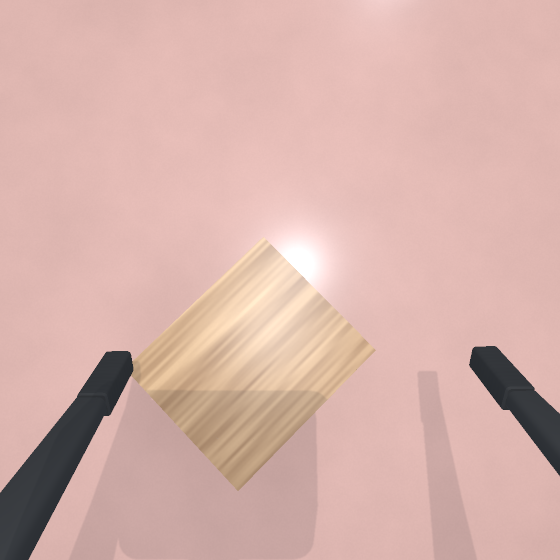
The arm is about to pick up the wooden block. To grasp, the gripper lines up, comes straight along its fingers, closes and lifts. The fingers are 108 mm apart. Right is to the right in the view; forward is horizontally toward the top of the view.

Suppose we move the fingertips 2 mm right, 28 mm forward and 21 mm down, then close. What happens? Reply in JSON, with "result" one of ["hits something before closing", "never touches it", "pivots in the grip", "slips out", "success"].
{"result": "slips out"}

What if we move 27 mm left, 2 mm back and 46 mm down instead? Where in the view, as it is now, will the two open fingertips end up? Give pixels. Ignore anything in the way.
(104, 356) and (357, 353)

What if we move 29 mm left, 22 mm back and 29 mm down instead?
(80, 414) and (363, 409)
